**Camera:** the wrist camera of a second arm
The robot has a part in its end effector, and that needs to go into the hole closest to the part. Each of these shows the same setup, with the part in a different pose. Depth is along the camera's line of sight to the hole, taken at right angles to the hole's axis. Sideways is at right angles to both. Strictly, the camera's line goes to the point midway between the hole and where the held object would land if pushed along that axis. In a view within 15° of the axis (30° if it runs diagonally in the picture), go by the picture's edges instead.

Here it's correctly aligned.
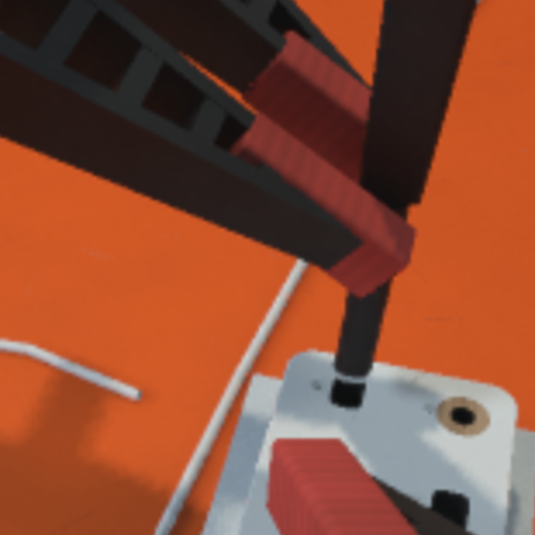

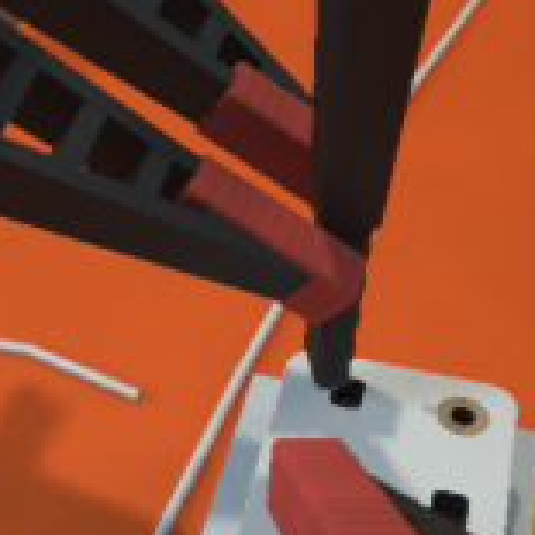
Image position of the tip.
(324, 376)

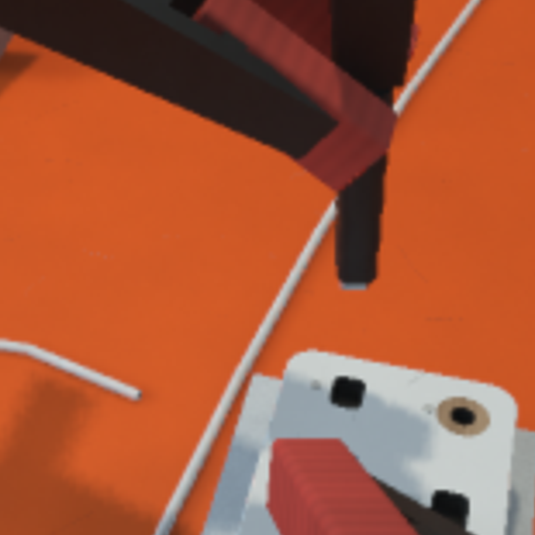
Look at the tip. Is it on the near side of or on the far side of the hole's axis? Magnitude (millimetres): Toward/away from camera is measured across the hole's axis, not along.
3.0 mm to the far side
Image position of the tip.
(354, 275)
